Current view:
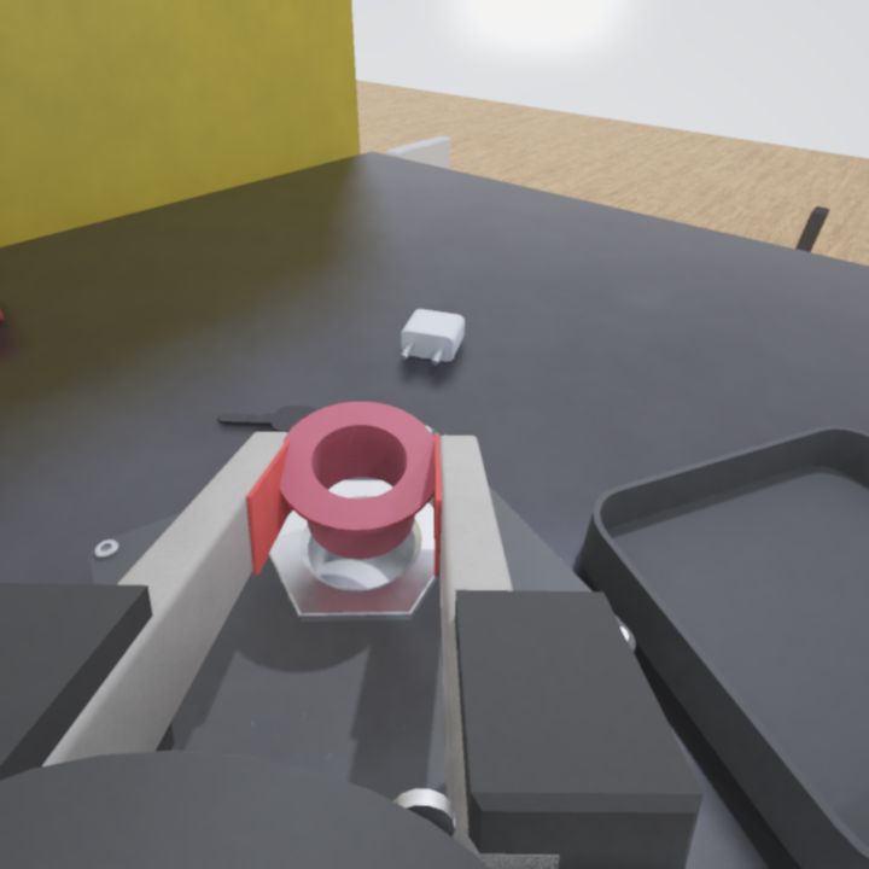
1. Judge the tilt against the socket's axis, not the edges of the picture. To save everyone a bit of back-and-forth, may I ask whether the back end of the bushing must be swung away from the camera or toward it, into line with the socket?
Away

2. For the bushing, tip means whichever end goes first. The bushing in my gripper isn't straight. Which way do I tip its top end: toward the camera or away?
Away from the camera.

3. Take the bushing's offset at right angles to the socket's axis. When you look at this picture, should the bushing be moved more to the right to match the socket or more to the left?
left

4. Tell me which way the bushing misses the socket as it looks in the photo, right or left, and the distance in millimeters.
Right, 1 millimeter

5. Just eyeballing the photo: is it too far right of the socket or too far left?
It's too far right.

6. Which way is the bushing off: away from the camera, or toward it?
away

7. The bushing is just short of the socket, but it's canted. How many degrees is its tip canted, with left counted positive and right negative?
+2°
